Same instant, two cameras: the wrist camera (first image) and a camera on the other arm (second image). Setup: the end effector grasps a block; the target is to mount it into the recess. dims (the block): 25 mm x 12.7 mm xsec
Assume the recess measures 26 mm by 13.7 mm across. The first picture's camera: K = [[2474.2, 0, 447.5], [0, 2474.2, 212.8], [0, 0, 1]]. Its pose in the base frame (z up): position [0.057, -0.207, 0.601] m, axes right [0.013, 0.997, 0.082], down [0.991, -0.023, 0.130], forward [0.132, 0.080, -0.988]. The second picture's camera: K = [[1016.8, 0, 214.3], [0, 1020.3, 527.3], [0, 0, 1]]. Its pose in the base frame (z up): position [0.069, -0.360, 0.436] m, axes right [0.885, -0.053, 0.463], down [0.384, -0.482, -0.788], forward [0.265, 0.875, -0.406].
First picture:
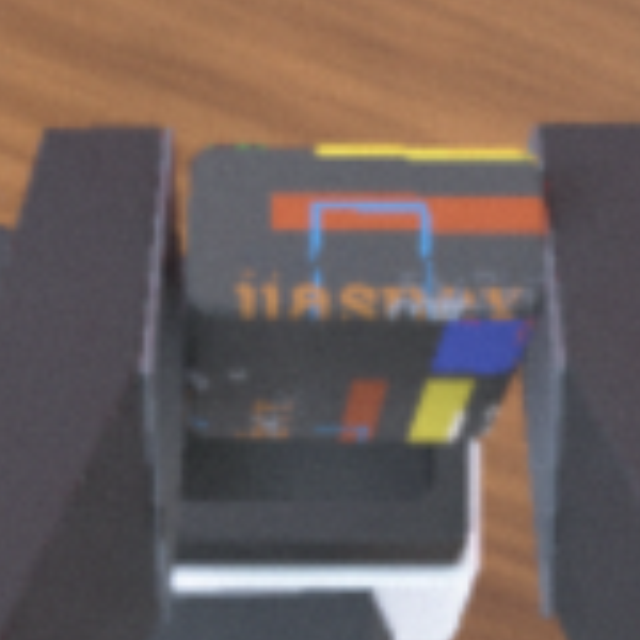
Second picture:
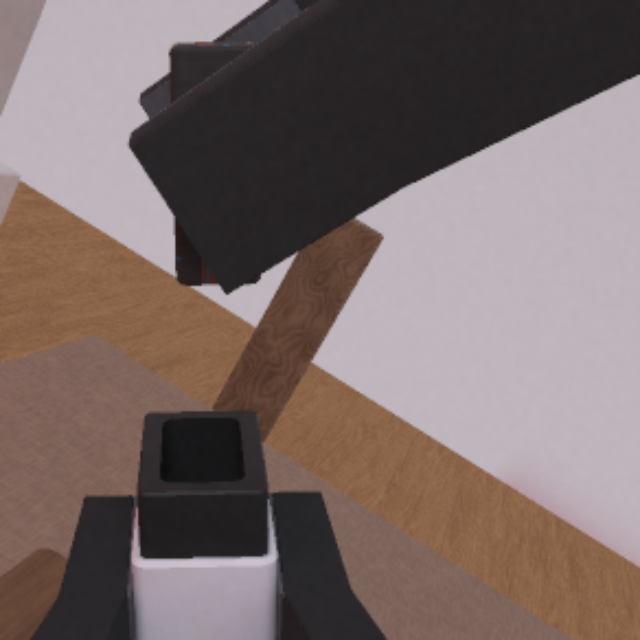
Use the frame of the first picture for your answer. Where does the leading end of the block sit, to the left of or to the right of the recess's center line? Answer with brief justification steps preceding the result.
Leading end at (339, 365), recess at (293, 430)
Gap along the axis ≈ 29.5 mm
Pushed straight in, it lands at (331, 461)
Its miss has a component of 40.0 px to the right
Scale that way ≈ 10.82 px/mm
Offset = 40.0 / 10.82 = 3.7 mm
Answer: right
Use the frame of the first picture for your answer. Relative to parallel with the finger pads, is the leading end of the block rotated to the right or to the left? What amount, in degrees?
left, 4°
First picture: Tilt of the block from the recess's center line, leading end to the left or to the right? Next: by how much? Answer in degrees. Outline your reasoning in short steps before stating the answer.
Leading end at (339, 365)
30 mm back along its center line: (367, 237)
If it were straight, that would be at (350, 236)
The difference has a component of 16.4 px to the right
At about 14.29 px/mm, that's 16.4 / 14.29 = 1.1 mm
Its back end leans asin(1.1 / 30) = 2° that way, so its leading end points to the left
Answer: left, 2°
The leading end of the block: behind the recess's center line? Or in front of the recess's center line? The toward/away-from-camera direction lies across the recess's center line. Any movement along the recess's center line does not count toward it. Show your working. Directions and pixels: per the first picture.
The first picture: leading end at (339, 365), recess at (293, 430)
The second picture: leading end at (216, 267), recess at (201, 448)
Let g be the gap along the axis, d the offset away from the first picture's camera, and s the offset to the right in the first picture
s ≈ 3.7 mm
In the first picture it looks 5.3 mm out along the axis: 0.28 g + 0.96 d - 0.03 s = 5.3
In the second picture it looks 28.4 mm out along the axis: 0.91 g + 0.02 d + 0.41 s = 28.4
Solving: g = 29.6 mm, d = -3.0 mm
Answer: in front
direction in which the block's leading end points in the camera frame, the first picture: [-0.10, 0.36, 0.93]
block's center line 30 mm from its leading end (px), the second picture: (214, 57)
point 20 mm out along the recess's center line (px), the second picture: (199, 333)
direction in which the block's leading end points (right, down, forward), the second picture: [0.01, 0.89, 0.45]
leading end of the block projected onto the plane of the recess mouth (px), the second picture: (219, 439)
